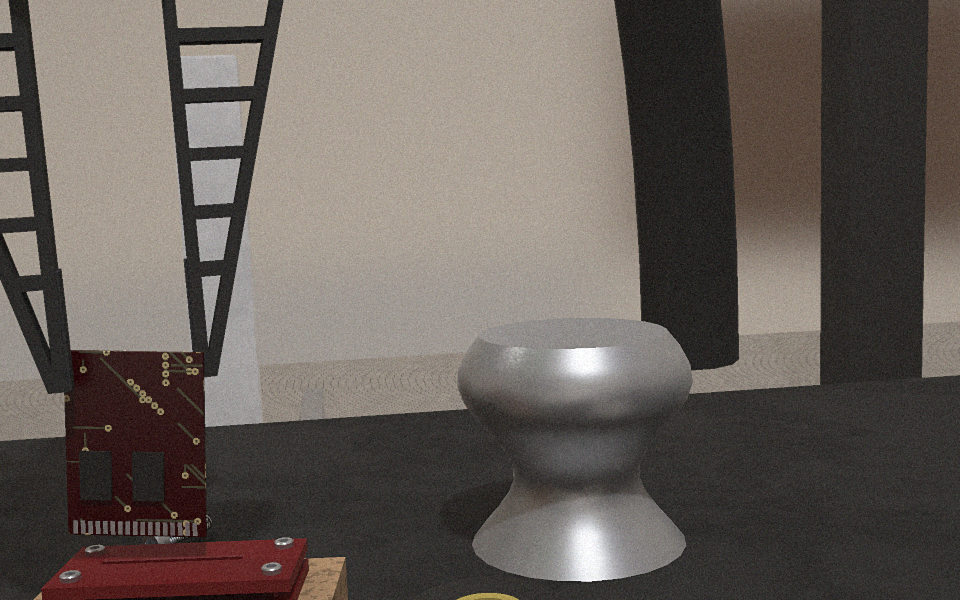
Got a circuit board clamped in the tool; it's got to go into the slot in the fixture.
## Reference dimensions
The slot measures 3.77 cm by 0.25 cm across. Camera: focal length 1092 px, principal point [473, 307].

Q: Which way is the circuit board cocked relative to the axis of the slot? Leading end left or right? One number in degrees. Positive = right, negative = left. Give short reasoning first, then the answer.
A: Leading end at [137, 535]
30 mm back along its center line: [135, 425]
If it were straight, that would be at [128, 426]
The difference has a component of 6.9 px right
At about 3.98 px/mm, that's 6.9 / 3.98 = 1.7 mm
Its rear end leans asin(1.7 / 30) = 3° that way, so its leading end points left
=> -3

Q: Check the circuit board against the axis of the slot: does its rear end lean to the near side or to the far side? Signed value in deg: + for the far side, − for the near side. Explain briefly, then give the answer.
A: Leading end at [137, 535]
30 mm back along its center line: [135, 425]
If it were straight, that would be at [128, 426]
The difference has a component of 0.1 px to the far side
At about 0.84 px/mm, that's 0.1 / 0.84 = 0.1 mm
Its rear end leans asin(0.1 / 30) = 0° that way
=> 0

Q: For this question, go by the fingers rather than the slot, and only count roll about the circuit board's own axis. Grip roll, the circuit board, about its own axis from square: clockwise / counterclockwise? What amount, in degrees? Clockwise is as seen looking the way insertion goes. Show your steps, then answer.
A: Across its leading end, its midline runs from [69, 533] to [206, 536]
Square in the fingers, that would run from [64, 540] to [208, 530]
So it's rolled about 16° clockwise
=> Clockwise, 16 degrees

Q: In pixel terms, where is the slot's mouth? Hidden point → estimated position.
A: [172, 559]

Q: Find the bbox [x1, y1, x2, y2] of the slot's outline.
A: [100, 555, 243, 564]

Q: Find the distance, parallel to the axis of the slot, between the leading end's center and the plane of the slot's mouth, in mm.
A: 7.4 mm
